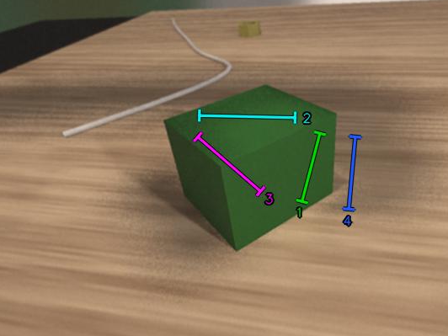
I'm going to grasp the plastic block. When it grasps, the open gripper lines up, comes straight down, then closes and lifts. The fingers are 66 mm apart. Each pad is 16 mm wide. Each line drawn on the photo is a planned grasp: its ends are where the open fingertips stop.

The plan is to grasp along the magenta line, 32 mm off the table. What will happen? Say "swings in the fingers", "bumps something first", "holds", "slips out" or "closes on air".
holds
